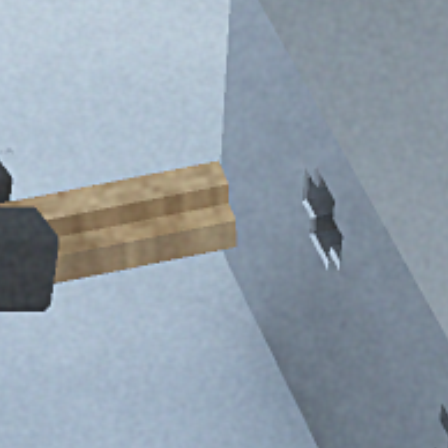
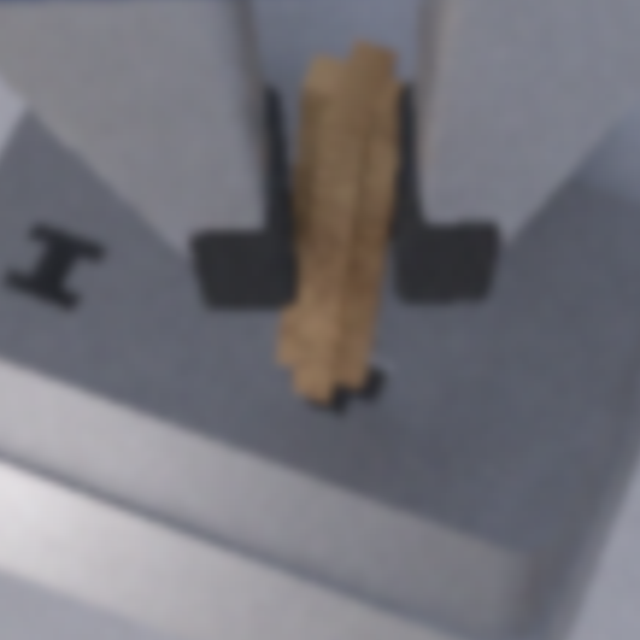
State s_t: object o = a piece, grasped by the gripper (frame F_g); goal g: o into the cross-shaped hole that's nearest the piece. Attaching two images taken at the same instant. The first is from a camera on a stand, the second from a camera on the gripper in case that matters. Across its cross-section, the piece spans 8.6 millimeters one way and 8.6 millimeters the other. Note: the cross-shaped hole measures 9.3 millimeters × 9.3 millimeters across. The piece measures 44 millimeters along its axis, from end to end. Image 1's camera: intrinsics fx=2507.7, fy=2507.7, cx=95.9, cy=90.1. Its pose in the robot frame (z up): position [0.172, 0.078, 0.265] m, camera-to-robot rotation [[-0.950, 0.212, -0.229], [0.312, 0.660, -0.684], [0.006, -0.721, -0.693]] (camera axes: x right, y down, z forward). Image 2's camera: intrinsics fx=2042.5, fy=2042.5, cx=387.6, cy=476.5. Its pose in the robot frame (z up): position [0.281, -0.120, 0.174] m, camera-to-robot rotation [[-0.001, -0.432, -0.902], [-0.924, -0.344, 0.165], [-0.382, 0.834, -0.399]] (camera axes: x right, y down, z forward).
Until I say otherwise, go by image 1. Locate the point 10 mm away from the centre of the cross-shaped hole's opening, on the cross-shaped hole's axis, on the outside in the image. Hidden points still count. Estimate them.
(227, 240)
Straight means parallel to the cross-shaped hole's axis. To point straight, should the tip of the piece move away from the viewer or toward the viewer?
away
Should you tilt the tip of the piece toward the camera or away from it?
away
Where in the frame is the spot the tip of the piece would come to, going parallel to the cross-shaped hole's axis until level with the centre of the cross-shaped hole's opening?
(323, 181)
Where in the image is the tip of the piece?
(224, 204)
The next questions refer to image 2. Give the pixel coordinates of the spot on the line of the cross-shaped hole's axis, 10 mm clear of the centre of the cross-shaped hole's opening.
(337, 321)
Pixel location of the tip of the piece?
(324, 360)
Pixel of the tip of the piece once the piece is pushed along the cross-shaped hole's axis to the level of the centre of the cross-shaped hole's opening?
(327, 409)
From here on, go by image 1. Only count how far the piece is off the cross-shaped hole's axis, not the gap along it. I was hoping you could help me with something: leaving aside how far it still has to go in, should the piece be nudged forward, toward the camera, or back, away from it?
back
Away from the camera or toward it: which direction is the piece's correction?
Away from the camera.
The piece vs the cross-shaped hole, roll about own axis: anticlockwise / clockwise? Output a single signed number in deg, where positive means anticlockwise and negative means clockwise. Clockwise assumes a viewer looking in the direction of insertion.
5
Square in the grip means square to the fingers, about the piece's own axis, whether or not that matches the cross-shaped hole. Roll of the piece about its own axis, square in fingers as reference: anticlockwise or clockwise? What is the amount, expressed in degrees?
20 deg clockwise
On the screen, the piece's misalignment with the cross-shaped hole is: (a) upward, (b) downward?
(a) upward
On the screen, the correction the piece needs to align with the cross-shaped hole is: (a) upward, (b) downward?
(b) downward
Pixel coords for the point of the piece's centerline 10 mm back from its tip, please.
(124, 224)
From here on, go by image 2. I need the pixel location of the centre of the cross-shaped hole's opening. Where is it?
(340, 370)
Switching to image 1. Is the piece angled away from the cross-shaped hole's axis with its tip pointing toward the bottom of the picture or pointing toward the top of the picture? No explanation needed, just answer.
down
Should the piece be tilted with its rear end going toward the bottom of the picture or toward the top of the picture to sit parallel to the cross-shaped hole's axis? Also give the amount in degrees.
2 deg down
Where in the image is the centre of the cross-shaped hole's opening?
(321, 218)
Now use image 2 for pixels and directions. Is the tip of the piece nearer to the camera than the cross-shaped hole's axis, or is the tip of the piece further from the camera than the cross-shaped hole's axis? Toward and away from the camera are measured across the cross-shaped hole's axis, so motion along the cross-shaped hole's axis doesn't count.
nearer
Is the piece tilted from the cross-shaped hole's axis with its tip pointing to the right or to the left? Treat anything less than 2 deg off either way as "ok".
left
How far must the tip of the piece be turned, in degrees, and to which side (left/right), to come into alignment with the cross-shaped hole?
5 degrees, right
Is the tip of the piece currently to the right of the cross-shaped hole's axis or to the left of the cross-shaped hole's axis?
left
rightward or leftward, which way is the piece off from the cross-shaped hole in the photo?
leftward
